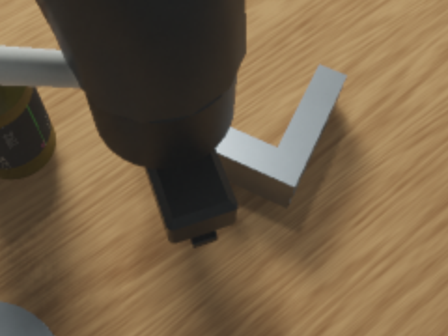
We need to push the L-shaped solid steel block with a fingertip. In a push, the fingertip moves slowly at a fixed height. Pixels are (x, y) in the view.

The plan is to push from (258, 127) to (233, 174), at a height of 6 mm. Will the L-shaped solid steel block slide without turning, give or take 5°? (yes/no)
no

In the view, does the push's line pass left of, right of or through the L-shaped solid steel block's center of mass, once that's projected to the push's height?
Left of it

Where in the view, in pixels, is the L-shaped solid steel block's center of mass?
(271, 142)
